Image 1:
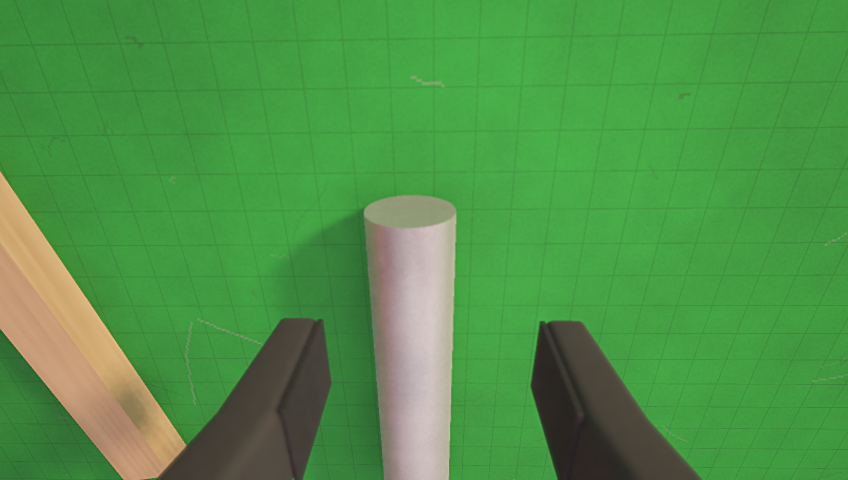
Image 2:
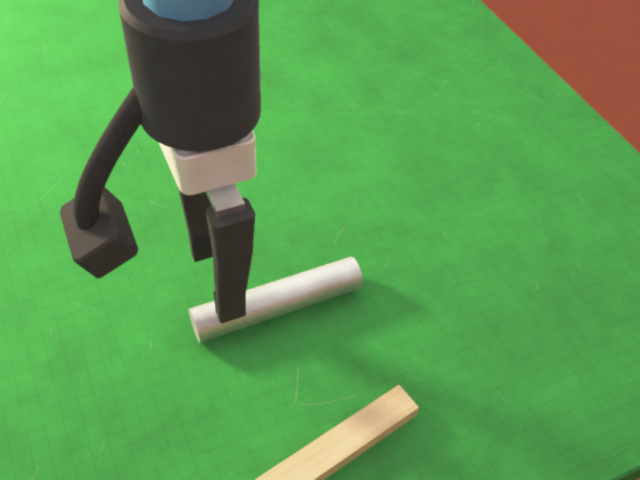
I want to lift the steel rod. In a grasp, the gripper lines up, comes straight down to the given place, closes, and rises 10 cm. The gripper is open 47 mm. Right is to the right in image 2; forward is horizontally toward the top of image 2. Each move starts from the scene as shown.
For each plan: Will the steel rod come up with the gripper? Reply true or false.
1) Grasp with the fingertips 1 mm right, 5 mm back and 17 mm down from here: false
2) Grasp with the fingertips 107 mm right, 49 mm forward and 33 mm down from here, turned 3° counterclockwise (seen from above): false
